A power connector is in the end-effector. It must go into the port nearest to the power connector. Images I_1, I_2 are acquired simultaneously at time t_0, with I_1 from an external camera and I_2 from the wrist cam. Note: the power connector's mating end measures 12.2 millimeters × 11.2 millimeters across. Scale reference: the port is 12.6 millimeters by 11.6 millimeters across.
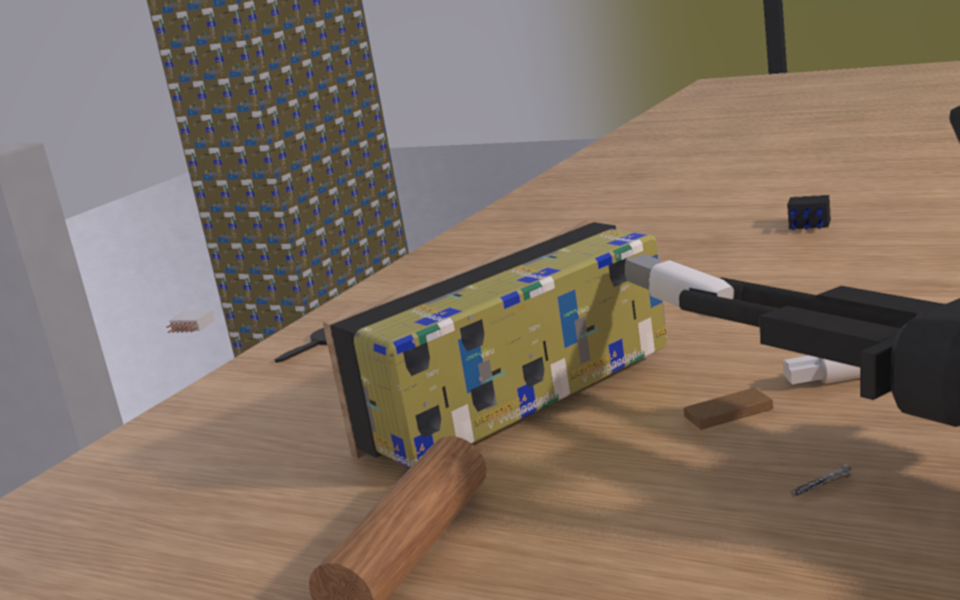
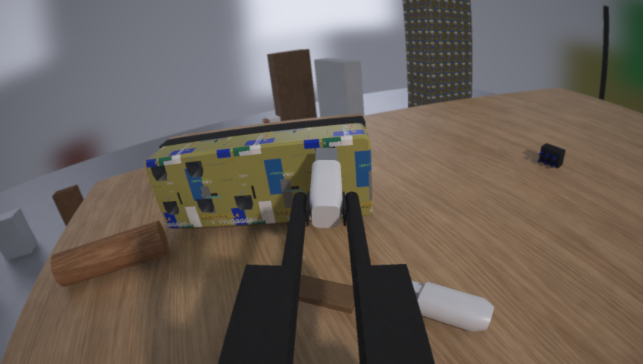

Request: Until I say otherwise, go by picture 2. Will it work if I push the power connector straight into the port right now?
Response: Not yet. Swing the power connector's tail end 8 degrees nearer to the camera, pivoting on its tip. Roll it 5 degrees anticlockwise, as seen from its tail end. Move the power connector 3.7 mm further from the camera. Then slide it straight in.
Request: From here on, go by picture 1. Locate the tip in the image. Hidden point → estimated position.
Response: (633, 267)
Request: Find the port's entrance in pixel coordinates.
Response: (619, 272)
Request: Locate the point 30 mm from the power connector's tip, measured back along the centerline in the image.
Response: (681, 286)
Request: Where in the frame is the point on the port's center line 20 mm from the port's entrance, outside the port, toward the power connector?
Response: (649, 279)
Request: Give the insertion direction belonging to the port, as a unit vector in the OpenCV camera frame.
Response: [-0.62, -0.16, 0.77]
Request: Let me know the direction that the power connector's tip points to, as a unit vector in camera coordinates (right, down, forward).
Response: [-0.61, -0.30, 0.73]
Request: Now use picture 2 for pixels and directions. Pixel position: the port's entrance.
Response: (325, 155)
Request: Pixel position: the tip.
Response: (326, 156)
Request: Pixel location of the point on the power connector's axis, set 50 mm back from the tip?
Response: (325, 211)
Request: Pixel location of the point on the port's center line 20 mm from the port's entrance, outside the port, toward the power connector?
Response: (325, 169)
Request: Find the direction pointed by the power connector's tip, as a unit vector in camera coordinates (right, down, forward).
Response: [0.02, -0.57, 0.82]
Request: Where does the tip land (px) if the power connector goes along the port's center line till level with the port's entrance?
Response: (326, 150)
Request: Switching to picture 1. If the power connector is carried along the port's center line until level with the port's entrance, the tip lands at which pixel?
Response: (619, 265)
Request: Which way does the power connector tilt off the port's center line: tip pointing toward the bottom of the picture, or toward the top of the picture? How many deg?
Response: Up, 8 degrees
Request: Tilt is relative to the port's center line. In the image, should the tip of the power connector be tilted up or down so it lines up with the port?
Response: down
